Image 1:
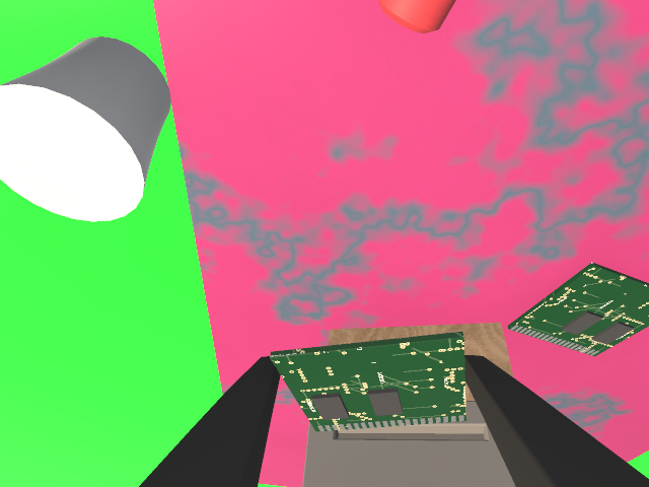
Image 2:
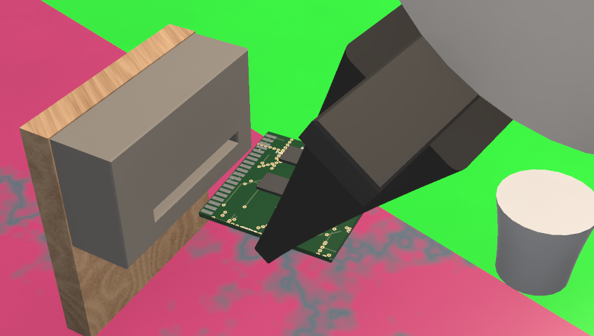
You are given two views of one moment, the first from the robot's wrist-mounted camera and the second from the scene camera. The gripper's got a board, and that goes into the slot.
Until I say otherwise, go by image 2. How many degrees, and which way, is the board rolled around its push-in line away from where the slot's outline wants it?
3.3° counterclockwise.
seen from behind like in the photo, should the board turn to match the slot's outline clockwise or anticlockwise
clockwise
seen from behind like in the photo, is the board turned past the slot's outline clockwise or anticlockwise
anticlockwise
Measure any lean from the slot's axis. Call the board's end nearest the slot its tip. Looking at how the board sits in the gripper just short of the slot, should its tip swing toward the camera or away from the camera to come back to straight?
Its tip should swing 1.6° away from the camera.
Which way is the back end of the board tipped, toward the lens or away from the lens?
Away from the lens
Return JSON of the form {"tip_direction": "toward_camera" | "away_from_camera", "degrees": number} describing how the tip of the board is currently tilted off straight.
{"tip_direction": "toward_camera", "degrees": 1.6}
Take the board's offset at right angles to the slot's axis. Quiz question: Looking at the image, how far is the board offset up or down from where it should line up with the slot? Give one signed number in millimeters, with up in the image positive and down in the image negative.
+4.5 mm
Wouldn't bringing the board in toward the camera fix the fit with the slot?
Yes
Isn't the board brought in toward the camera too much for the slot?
No
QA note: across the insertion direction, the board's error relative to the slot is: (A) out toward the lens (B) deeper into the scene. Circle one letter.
B
